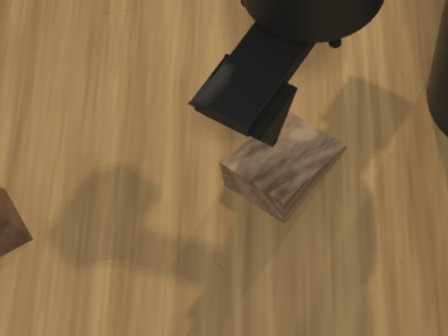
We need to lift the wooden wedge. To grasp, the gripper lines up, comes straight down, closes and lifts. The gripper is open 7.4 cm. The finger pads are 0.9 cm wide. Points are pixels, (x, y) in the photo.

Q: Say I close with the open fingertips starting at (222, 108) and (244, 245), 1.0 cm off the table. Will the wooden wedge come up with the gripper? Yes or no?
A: No
